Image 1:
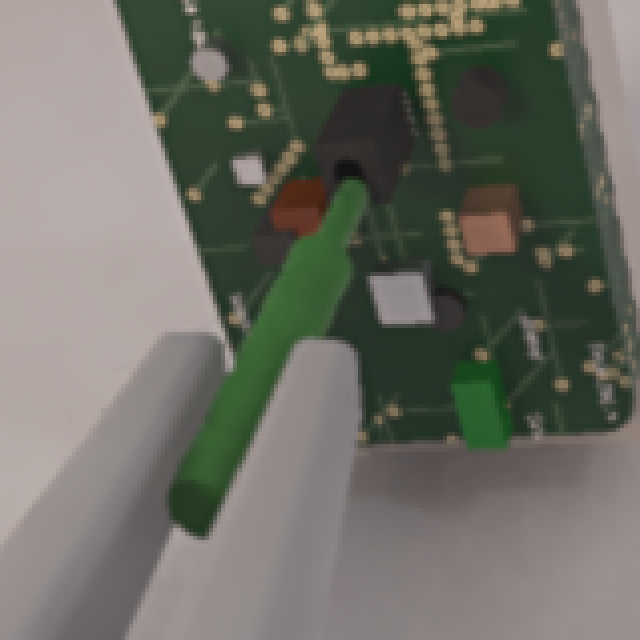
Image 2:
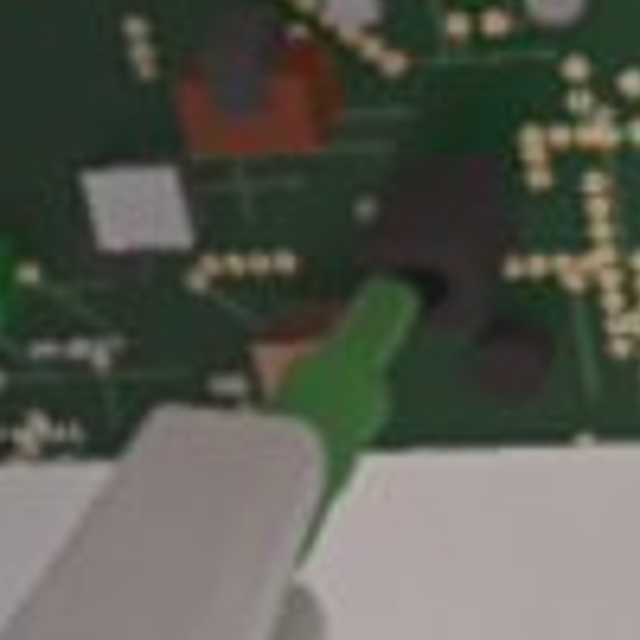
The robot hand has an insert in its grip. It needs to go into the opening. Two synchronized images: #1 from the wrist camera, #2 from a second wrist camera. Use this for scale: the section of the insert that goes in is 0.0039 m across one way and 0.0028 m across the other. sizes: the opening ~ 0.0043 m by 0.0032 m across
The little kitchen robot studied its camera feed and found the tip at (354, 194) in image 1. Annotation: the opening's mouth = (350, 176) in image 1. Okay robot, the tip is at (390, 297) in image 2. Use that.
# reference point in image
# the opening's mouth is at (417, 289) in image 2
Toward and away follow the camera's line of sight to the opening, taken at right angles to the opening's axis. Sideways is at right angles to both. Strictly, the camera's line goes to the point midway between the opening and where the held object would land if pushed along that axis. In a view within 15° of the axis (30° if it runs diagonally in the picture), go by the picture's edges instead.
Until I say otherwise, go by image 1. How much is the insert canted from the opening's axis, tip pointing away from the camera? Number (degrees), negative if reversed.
-3

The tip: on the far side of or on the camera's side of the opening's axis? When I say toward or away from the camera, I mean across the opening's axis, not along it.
Far side

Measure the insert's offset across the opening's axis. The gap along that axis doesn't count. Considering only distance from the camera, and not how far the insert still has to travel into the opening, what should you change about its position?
Move it closer to the camera

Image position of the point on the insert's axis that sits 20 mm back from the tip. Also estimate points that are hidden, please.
(294, 319)

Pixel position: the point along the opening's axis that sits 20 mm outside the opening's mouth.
(294, 291)

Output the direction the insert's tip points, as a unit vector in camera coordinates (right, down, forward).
[0.17, -0.49, 0.85]

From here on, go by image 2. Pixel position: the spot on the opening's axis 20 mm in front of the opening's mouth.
(338, 468)

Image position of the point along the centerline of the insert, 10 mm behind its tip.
(342, 376)

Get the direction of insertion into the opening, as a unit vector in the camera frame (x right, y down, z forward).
[0.13, -0.41, 0.90]

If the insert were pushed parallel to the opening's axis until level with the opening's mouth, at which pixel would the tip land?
(391, 293)

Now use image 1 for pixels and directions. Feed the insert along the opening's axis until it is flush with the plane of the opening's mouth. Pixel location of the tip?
(356, 191)
